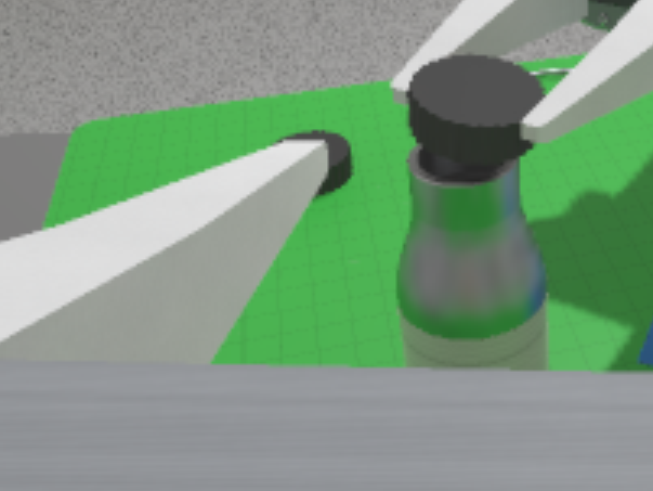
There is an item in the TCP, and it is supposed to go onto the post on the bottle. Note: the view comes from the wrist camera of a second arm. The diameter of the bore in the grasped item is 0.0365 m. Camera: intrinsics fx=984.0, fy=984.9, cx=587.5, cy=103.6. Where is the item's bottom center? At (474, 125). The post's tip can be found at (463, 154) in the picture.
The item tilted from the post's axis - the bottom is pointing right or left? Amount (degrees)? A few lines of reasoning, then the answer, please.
Bottom at (474, 125)
10 mm back along its center line: (477, 98)
If it were straight, that would be at (473, 97)
The difference has a component of 4.4 px right
At about 3.25 px/mm, that's 4.4 / 3.25 = 1.4 mm
Its rear end leans asin(1.4 / 10) = 8° that way, so its bottom points left
So: Left, 8°

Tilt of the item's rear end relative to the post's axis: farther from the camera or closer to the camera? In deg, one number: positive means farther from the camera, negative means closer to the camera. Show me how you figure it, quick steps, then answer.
Bottom at (474, 125)
10 mm back along its center line: (477, 98)
If it were straight, that would be at (473, 97)
The difference has a component of 1.2 px closer to the camera
At about 1.53 px/mm, that's 1.2 / 1.53 = 0.8 mm
Its rear end leans asin(0.8 / 10) = 5° that way, so its bottom points farther from the camera
So: -5

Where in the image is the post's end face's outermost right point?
(516, 150)

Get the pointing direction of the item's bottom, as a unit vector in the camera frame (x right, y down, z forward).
[-0.14, 0.84, 0.53]

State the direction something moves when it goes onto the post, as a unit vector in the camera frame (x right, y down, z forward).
[0.00, 0.88, 0.48]

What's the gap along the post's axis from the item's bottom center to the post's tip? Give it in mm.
12.4 mm

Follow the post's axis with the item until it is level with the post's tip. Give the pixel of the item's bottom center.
(477, 159)

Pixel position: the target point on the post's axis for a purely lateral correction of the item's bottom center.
(460, 121)
